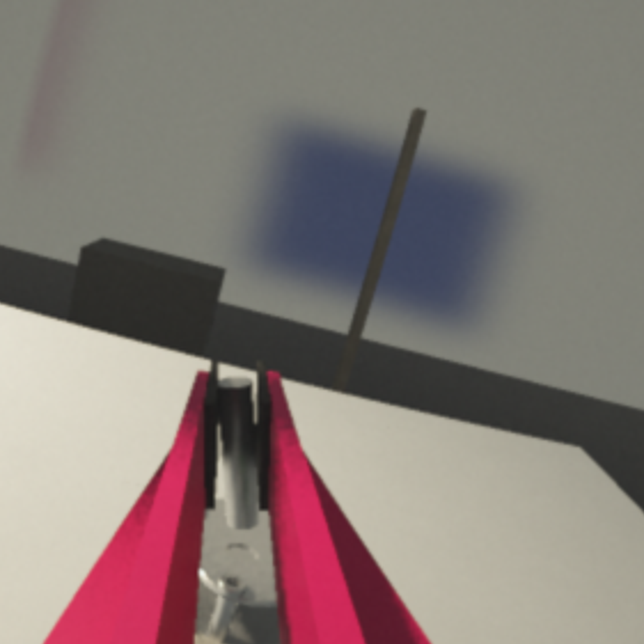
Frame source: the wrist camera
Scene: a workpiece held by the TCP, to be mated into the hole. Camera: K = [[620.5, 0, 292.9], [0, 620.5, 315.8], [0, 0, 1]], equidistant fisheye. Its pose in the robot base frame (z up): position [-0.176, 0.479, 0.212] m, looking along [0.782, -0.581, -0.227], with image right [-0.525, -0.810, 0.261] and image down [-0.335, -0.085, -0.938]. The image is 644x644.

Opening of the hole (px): (241, 552)
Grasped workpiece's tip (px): (243, 521)
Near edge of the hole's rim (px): (239, 561)
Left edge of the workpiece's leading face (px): (227, 520)
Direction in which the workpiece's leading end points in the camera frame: [0.03, 0.98, 0.20]
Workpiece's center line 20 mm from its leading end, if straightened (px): (264, 446)
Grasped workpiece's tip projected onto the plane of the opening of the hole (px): (231, 563)
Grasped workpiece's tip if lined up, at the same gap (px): (253, 511)
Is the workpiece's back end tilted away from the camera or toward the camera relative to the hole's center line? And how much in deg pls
Away, 1°
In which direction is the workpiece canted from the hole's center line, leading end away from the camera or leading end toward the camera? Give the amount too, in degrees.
Toward, 1°
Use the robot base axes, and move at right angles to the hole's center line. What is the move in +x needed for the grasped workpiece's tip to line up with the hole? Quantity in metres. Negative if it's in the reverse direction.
0.003
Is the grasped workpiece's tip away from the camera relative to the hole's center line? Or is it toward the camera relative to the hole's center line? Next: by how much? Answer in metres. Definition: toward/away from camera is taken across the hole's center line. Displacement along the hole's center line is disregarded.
Toward, 0.006 m
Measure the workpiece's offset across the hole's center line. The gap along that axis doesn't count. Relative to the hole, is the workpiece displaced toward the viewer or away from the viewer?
Toward the viewer
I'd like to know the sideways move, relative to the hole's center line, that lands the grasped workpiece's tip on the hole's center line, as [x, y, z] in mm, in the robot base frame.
[3.4, -4.7, 0.0]
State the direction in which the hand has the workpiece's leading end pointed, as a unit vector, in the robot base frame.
[-0.18, -0.22, -0.96]
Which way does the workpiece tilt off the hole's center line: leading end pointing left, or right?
Right
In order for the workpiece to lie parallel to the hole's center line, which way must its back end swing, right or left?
Right
